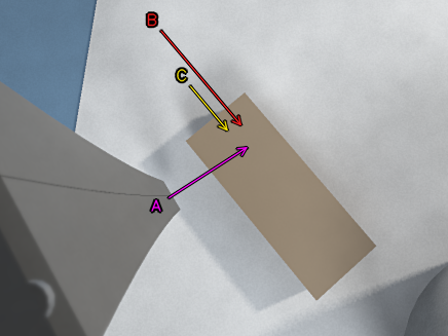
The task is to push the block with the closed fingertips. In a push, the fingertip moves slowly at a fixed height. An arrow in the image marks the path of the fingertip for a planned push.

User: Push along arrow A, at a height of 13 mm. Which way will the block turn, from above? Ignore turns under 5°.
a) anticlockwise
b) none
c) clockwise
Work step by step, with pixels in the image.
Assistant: The push goes from [168, 197] to [246, 147].
In the image, it goes mostly right.
The center of mass is at [279, 192].
The push's line passes above the center of mass.
Pushing right, above the center of mass, turns it clockwise.
Answer: c
